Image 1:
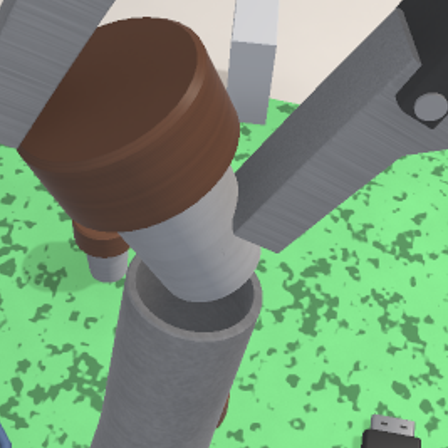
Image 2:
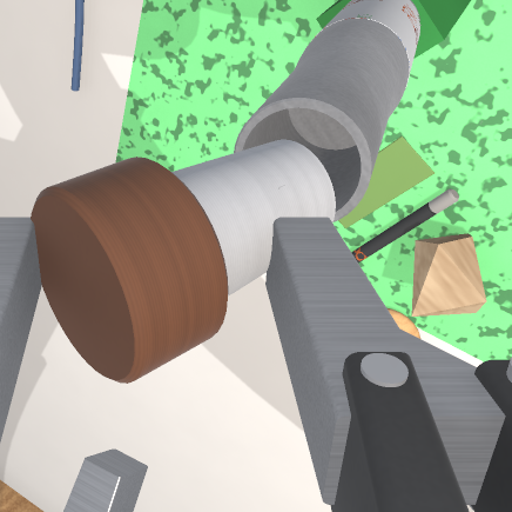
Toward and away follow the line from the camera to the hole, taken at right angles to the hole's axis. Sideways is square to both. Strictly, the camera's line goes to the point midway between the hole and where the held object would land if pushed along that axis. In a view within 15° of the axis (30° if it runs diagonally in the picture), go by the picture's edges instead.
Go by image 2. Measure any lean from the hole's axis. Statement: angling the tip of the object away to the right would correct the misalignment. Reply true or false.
false
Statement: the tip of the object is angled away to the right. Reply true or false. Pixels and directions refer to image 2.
true
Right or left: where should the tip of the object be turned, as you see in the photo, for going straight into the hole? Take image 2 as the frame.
left
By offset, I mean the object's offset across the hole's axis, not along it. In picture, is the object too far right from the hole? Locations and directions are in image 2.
Yes
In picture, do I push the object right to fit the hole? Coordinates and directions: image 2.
No
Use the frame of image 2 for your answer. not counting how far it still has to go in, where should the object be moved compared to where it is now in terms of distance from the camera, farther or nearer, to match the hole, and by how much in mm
nearer, 1 mm
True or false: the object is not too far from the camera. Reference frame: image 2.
False
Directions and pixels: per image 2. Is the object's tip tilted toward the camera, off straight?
Yes.
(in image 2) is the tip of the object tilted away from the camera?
no
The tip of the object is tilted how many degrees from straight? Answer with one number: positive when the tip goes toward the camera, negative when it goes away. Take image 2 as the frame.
+18°
